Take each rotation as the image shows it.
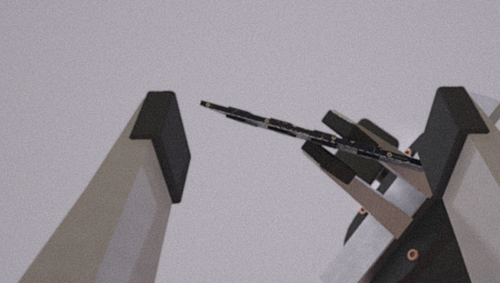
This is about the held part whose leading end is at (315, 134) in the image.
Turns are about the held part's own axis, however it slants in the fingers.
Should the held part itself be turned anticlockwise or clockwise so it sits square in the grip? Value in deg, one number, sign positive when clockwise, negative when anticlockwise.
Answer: 21
